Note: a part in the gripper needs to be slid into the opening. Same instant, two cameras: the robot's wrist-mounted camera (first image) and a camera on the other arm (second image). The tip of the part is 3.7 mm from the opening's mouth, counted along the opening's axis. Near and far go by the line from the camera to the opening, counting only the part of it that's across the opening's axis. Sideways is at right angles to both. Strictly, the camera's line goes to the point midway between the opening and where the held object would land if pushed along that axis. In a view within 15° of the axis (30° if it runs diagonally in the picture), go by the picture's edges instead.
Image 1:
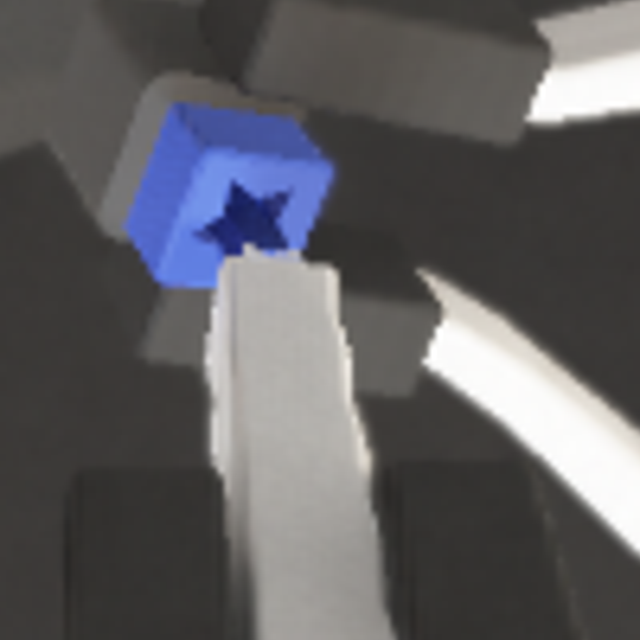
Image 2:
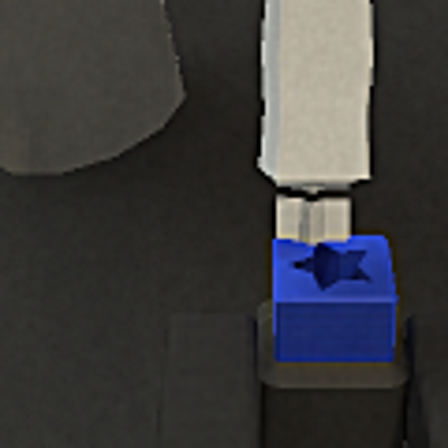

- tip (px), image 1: (265, 279)
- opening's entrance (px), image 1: (246, 226)
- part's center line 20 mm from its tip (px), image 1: (282, 422)
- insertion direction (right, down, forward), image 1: [-0.33, -0.41, 0.85]
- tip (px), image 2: (312, 237)
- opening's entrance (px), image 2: (333, 265)
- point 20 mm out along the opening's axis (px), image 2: (337, 78)
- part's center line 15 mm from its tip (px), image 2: (315, 78)
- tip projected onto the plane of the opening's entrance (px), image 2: (312, 270)
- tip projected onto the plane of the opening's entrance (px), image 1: (246, 251)
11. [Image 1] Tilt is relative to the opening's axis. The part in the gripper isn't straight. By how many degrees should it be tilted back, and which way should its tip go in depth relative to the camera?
17°, tip toward the camera
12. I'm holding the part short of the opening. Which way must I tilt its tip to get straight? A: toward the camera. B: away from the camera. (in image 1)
A
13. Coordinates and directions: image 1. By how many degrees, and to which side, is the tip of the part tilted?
12° to the right
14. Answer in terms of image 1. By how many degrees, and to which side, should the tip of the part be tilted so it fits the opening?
12° to the left
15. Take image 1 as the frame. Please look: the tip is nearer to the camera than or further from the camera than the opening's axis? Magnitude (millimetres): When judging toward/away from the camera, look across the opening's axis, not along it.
2 mm further
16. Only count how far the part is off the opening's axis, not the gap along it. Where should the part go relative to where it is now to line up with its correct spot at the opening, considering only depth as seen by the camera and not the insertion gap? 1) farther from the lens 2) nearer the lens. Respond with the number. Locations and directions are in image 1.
2
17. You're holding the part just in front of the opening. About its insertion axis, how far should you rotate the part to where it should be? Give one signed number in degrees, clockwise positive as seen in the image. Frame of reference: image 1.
+11°
